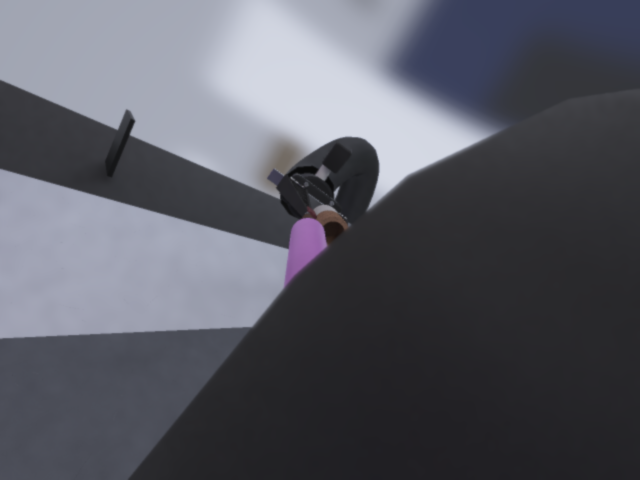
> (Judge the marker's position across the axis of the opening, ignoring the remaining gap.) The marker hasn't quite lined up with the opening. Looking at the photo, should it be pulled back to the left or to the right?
It should be pulled back to the right.

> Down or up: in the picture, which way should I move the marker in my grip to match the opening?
down

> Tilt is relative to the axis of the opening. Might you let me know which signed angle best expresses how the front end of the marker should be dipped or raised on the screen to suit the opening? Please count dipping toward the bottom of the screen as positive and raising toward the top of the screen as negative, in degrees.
+6°

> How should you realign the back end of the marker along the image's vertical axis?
Tilt it up

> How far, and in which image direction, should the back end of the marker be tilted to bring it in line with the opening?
4° to the right

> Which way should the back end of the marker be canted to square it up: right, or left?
It should be canted right.

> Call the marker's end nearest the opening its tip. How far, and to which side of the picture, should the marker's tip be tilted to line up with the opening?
4° to the left
